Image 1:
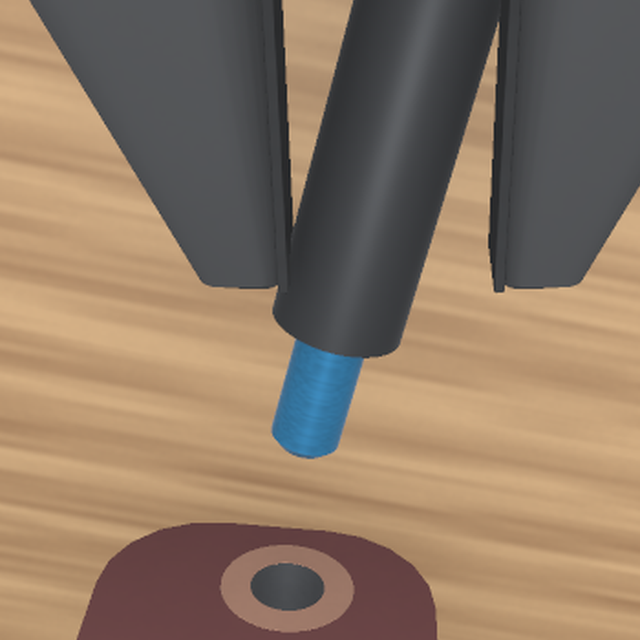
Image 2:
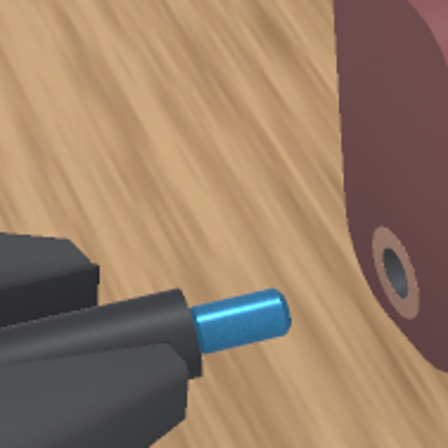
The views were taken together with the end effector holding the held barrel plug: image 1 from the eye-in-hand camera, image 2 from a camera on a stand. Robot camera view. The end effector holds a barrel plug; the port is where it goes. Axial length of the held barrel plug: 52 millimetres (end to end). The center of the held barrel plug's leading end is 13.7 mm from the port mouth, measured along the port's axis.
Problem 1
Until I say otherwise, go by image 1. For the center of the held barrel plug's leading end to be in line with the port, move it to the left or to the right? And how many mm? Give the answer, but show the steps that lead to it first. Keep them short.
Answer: Tip at (302, 444), port at (287, 586)
Gap along the axis ≈ 13.7 mm
Pushed straight in, it lands at (290, 586)
Its miss has a component of 3.0 px to the right
Scale that way ≈ 12.02 px/mm
Offset = 3.0 / 12.02 = 0.2 mm
So: Left, 0.2 mm

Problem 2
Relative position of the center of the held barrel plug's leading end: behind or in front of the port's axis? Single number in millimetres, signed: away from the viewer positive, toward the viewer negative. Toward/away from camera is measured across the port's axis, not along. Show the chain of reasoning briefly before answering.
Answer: Image 1: tip at (302, 444), port at (287, 586)
Image 2: tip at (286, 310), port at (395, 273)
Let g be the gap along the axis, d the offset away from image 1's camera, and s the offset to the right in image 1
s ≈ 0.3 mm
In image 1 it looks 10.8 mm out along the axis: 0.79 g + 0.62 d = 10.8
In image 2 it looks -0.1 mm across the axis (down is positive): 0.76 d - 0.65 s = -0.1
Solving: g = 13.6 mm, d = 0.1 mm
So: +0.1
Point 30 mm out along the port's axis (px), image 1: (315, 257)
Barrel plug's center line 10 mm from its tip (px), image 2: (198, 330)
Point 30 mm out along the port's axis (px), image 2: (151, 357)
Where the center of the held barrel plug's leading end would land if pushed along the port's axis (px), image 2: (394, 272)

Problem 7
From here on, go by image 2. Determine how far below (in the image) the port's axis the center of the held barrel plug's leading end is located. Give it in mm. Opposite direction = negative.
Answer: -0.1
